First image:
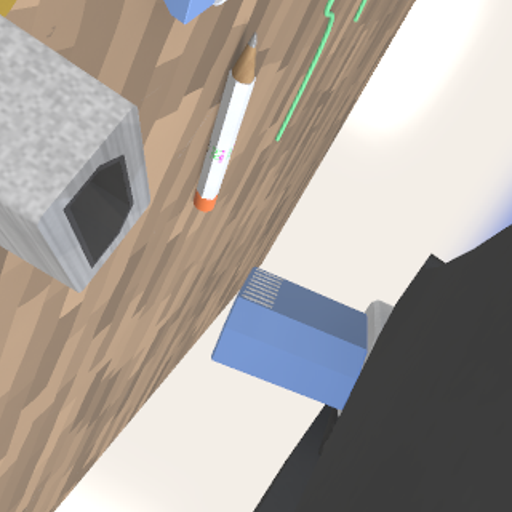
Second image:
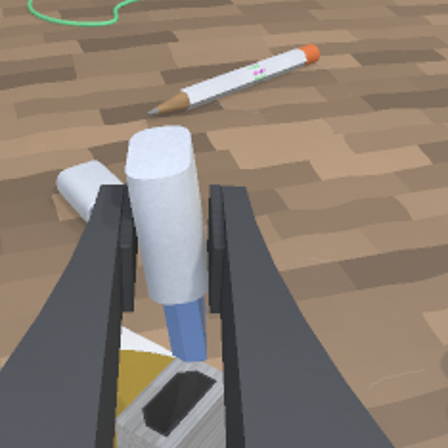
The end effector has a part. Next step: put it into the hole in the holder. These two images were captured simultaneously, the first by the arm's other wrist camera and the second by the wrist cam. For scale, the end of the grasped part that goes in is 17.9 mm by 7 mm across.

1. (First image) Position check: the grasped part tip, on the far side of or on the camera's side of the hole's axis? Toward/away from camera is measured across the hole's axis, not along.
far side
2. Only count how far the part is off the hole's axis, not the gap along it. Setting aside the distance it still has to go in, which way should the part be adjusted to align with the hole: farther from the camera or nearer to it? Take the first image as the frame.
Nearer
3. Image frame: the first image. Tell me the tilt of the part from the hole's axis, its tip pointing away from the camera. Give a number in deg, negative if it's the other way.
-2
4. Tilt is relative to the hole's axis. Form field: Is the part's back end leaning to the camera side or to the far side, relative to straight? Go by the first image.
The back end leans 2° to the far side.
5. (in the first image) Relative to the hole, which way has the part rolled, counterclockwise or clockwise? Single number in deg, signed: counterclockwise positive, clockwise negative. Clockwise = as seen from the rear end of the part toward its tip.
35
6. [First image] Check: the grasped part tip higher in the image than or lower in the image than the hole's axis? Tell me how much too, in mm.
1.1 mm lower
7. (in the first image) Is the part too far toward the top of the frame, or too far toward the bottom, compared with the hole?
Too far toward the bottom
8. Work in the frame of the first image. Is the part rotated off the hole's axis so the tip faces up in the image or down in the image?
down
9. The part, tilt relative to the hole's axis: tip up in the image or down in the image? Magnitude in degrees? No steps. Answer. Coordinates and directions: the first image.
10 degrees down
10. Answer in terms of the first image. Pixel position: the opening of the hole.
(104, 211)
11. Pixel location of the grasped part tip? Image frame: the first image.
(235, 305)
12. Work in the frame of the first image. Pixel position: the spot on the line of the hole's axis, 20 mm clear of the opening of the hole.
(264, 312)
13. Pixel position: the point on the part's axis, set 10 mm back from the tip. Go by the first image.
(313, 337)
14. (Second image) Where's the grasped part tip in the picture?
(189, 334)
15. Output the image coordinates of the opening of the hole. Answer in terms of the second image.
(176, 399)
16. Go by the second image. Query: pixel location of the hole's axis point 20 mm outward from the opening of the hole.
(177, 335)
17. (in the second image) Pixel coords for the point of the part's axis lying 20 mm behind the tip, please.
(176, 255)
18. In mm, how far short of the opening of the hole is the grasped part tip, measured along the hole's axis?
16.6 mm
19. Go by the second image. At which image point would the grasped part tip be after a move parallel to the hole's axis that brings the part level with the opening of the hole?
(187, 387)
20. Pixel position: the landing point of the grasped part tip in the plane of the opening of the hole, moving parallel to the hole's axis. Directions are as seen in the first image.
(108, 225)
